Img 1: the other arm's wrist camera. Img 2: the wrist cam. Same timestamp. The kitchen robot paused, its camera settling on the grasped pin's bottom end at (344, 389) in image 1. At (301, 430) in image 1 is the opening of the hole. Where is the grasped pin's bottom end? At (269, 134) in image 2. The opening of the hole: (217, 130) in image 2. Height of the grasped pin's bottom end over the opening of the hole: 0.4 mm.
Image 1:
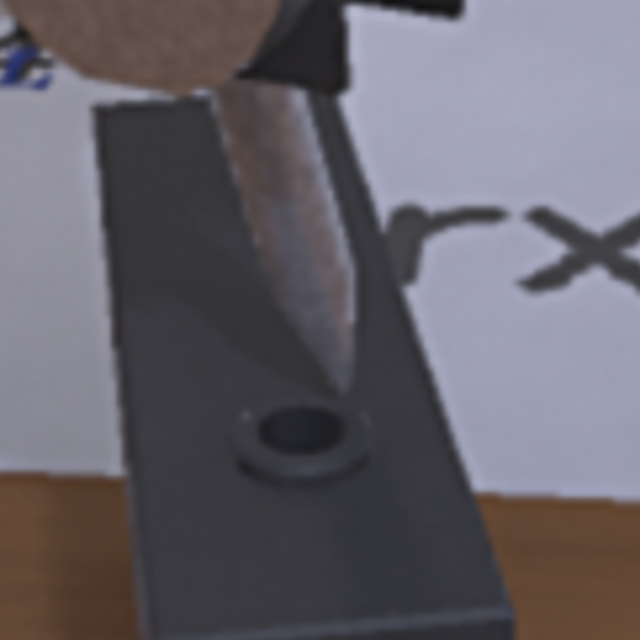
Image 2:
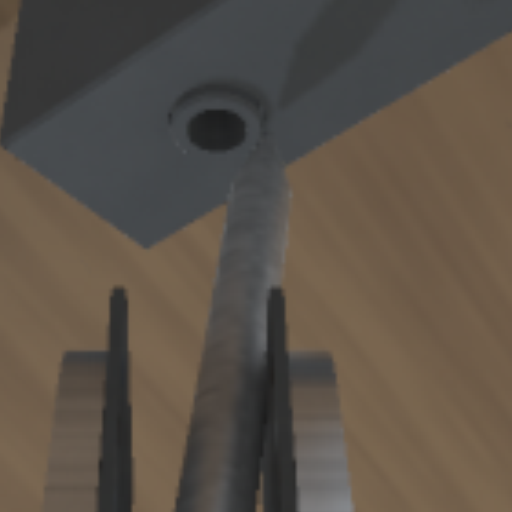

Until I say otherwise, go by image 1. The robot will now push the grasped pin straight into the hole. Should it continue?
Not yet. Tilt the grasped pin's back end 13° to the right, pivoting on its tip. Move the grasped pin 2.7 mm to the left and 3.9 mm toward the viewer. Then guide it straight in.
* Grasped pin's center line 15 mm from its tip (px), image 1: (283, 184)
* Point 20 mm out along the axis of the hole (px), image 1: (292, 136)
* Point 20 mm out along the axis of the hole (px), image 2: (219, 326)
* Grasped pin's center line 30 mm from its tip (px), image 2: (231, 400)
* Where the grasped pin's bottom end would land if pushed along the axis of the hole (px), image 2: (269, 130)
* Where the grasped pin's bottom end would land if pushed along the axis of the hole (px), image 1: (344, 395)

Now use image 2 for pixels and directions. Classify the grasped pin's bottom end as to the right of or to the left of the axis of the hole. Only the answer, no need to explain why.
Right

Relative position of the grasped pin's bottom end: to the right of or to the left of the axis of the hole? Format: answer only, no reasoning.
Right
